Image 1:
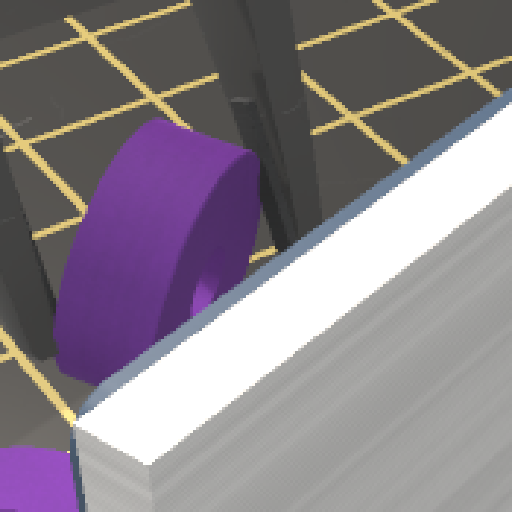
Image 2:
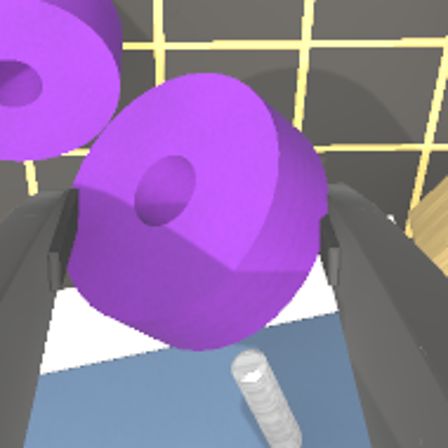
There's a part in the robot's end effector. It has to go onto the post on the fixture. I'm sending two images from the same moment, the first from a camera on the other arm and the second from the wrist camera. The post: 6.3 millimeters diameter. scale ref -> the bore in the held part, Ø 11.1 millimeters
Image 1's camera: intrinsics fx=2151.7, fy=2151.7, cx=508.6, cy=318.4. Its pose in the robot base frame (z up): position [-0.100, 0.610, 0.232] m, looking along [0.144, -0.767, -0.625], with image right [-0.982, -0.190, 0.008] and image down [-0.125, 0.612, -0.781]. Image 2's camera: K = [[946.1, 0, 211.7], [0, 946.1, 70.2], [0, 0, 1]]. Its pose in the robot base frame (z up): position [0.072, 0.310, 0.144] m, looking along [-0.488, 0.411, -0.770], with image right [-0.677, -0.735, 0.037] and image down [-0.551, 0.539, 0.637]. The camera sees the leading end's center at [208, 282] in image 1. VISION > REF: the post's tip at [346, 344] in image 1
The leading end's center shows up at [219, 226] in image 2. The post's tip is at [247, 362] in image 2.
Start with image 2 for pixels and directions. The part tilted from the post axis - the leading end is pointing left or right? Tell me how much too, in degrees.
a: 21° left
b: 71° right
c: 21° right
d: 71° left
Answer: c
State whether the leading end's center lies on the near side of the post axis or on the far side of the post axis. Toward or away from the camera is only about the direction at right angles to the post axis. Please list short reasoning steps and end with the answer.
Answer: Image 2: leading end at [219, 226], post at [247, 362]
Image 1: leading end at [208, 282], post at [346, 344]
Let g be the gap along the axis, d the offset away from image 2's camera, and s the offset to the right in image 2
s ≈ 5.4 mm
In image 2 it looks 19.9 mm out along the axis: 0.58 g + 0.82 d - 0.02 s = 19.9
In image 1 it looks 21.3 mm out along the axis: 0.86 g - 0.26 d - 0.45 s = 21.3
Solving: g = 28.8 mm, d = 4.0 mm
Answer: Far side
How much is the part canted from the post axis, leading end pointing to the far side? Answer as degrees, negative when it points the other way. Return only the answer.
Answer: +5
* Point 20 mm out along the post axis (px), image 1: [234, 288]
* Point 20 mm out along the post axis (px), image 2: [213, 294]
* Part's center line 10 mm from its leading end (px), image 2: [181, 201]
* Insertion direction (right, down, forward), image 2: [0.29, 0.73, 0.62]
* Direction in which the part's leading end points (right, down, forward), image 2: [0.57, 0.48, 0.67]
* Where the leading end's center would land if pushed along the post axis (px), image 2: [267, 330]
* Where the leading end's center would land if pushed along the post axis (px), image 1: [366, 361]
